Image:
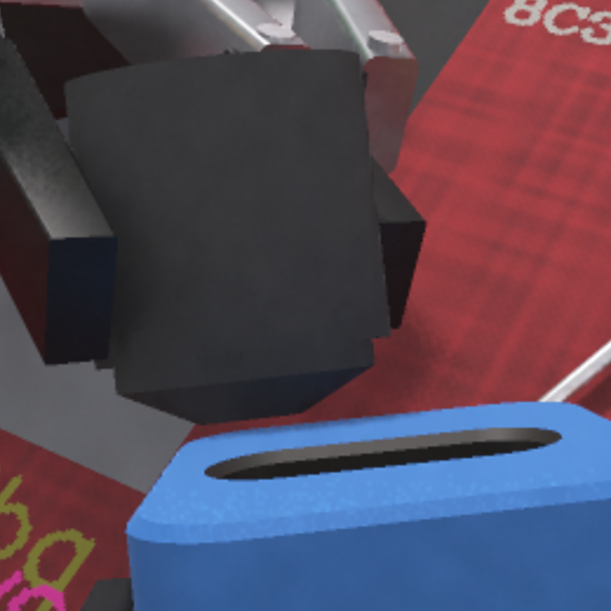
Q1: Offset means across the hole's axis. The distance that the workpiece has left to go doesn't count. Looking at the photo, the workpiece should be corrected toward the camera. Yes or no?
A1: Yes
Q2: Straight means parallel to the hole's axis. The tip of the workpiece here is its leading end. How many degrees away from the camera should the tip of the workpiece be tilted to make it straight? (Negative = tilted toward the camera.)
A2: 4.7°
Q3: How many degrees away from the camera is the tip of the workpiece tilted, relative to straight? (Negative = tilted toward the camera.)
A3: -4.7°
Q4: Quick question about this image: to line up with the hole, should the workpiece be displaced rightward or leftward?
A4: It should be displaced rightward.
